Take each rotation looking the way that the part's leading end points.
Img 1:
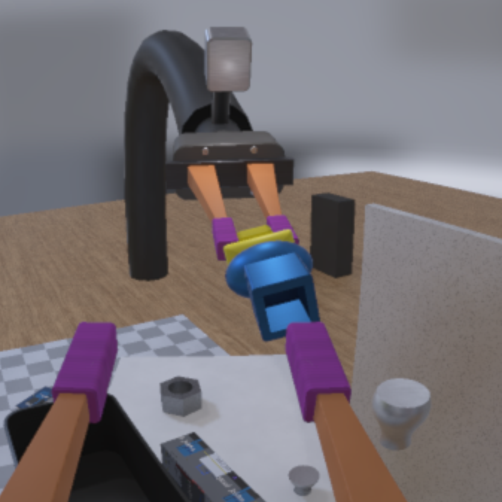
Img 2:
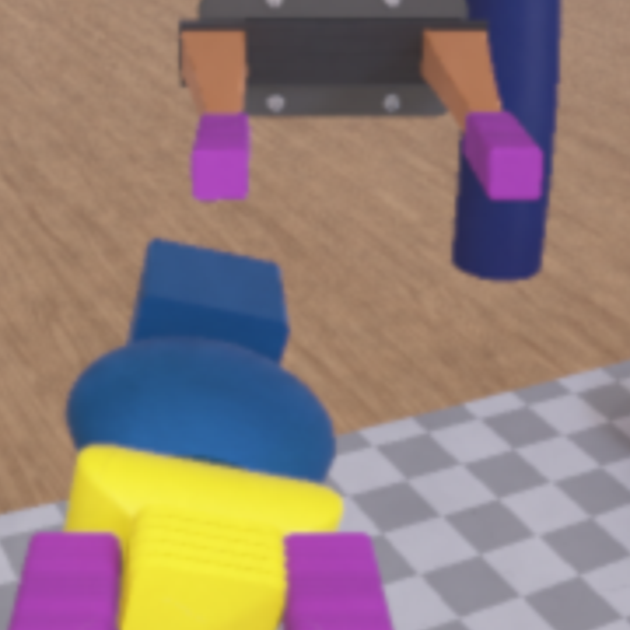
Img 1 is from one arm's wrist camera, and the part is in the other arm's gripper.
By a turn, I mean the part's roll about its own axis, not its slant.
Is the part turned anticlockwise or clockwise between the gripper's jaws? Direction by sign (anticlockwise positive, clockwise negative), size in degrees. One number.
-12.3
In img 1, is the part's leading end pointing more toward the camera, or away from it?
Toward
